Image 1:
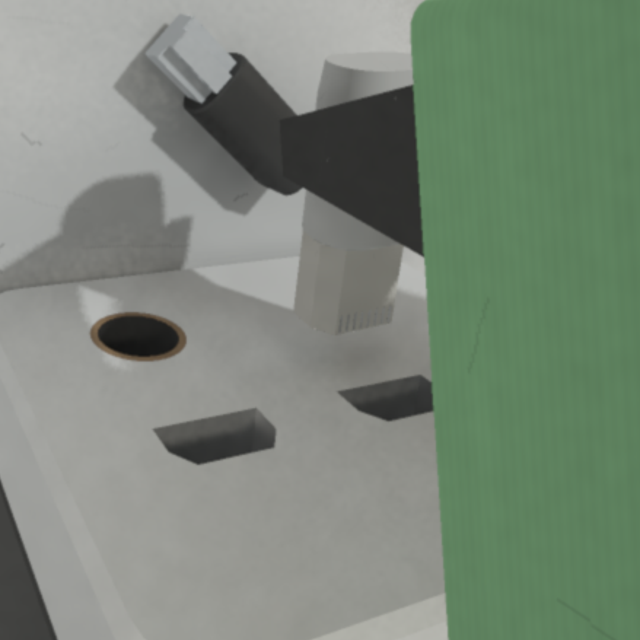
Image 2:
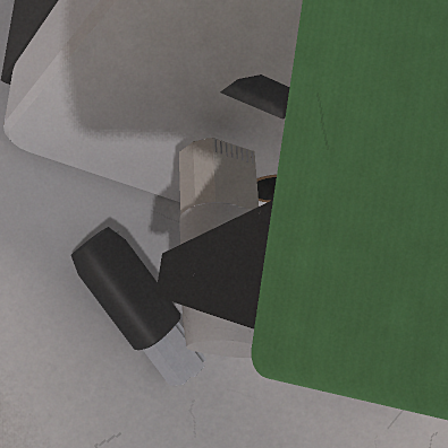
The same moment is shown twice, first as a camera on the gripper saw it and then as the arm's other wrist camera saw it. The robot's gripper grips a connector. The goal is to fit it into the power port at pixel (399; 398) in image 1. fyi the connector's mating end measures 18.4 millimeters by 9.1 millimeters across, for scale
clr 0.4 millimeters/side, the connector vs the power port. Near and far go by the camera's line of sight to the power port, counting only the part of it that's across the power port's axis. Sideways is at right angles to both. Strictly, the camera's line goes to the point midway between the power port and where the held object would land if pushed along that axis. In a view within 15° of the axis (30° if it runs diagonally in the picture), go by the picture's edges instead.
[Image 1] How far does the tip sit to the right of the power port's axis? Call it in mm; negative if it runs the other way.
-11
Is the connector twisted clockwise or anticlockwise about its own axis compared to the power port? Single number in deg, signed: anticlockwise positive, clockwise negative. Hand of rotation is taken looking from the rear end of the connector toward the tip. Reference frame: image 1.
0
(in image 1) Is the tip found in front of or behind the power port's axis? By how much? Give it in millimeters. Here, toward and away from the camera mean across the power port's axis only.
11 mm behind
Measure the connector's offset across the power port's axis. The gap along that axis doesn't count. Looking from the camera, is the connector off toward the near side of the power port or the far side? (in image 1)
Far side
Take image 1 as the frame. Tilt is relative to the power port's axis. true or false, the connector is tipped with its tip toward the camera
false
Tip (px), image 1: (347, 317)
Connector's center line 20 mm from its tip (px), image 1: (361, 220)
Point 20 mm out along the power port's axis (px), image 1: (416, 291)
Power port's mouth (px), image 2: (267, 95)
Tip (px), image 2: (220, 152)
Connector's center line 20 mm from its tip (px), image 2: (225, 226)
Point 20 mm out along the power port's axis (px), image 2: (266, 174)
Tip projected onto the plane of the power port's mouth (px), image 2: (221, 125)
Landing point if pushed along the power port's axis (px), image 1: (342, 353)
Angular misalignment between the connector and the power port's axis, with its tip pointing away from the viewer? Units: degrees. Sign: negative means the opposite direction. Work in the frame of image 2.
0
